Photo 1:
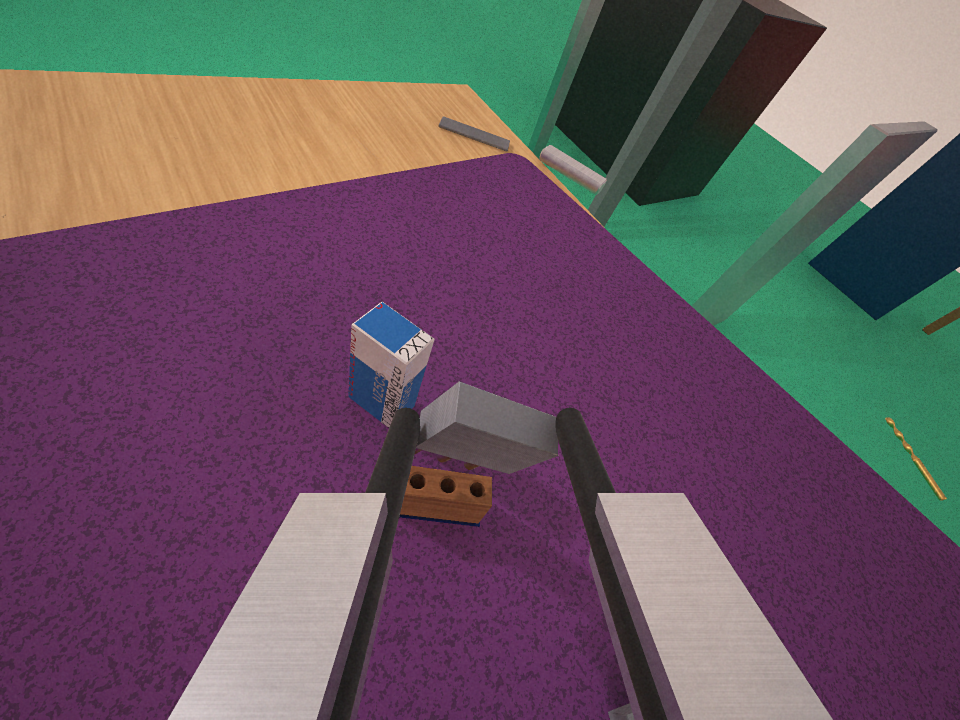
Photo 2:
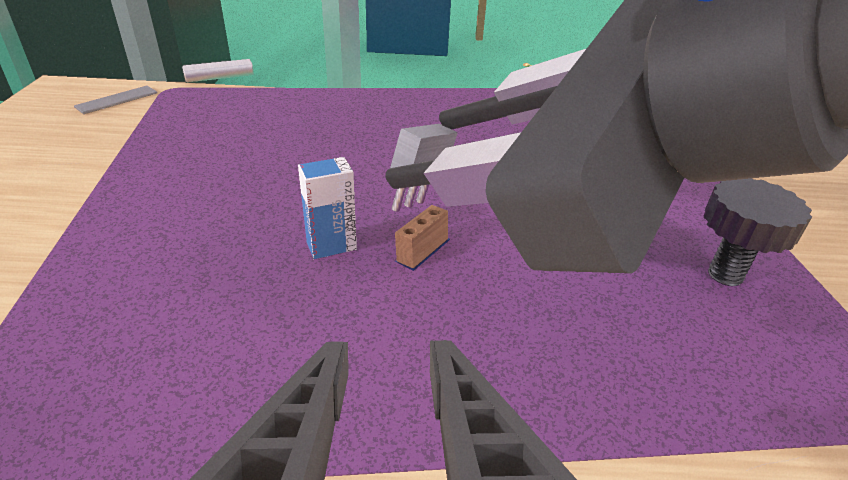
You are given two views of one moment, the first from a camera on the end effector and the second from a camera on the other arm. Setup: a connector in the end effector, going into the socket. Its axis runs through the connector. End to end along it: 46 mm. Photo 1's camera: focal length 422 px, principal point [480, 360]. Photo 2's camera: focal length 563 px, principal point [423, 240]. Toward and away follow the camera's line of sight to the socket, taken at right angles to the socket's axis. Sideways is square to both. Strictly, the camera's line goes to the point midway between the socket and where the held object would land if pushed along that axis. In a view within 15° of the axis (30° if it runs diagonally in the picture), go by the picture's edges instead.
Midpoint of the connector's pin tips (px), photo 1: [441, 456]
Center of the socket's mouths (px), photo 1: [448, 484]
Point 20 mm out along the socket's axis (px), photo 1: [460, 462]
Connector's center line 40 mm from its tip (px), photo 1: [500, 425]
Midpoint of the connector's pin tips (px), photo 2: [408, 205]
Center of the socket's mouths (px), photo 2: [422, 220]
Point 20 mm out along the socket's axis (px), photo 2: [421, 191]
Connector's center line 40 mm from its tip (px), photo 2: [427, 140]
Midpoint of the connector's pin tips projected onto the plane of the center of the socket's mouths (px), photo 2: [408, 221]
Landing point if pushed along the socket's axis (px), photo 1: [436, 469]
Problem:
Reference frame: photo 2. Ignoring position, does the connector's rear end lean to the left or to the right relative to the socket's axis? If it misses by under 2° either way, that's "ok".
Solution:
Right
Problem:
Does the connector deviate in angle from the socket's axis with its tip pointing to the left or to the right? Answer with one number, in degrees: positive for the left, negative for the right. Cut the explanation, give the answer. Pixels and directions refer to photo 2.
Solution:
17
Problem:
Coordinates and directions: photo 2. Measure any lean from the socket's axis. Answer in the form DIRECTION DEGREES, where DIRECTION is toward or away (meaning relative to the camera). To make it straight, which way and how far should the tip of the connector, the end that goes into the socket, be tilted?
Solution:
away 7
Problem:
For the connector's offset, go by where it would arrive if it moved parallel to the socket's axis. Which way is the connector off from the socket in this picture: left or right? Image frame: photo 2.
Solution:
left
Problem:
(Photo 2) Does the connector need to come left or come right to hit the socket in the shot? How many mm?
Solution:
Right, 7.9 mm
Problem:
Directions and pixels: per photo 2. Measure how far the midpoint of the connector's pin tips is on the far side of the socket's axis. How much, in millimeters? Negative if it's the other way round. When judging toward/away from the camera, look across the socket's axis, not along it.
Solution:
-0.7
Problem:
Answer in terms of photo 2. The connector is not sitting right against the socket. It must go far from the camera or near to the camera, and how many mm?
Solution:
Far from the camera, by 0.7 mm.
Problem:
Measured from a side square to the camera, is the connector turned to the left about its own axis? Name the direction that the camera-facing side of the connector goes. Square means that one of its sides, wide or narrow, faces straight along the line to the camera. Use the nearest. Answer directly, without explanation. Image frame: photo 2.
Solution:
Yes
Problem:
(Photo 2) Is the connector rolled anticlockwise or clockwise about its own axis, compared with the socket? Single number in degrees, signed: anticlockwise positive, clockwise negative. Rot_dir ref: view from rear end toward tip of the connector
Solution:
0
